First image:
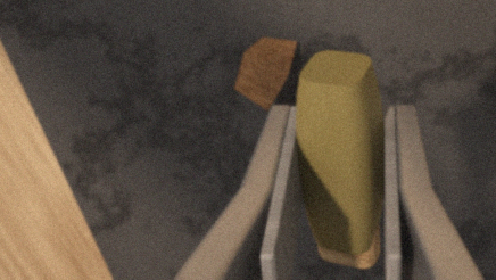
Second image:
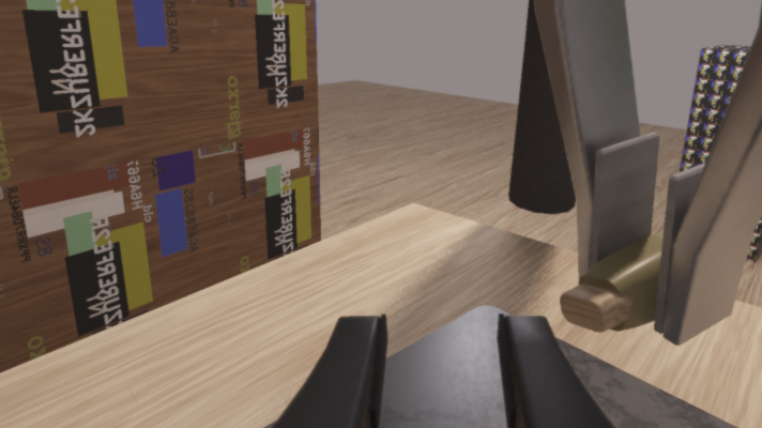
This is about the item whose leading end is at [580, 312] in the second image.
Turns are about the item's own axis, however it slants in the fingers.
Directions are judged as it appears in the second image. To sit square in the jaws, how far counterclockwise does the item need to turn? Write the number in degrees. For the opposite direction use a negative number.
-17

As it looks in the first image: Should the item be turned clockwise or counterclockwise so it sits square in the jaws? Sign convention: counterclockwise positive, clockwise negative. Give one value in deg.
17

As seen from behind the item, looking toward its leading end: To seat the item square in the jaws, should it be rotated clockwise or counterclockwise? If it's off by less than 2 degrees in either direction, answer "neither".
counterclockwise
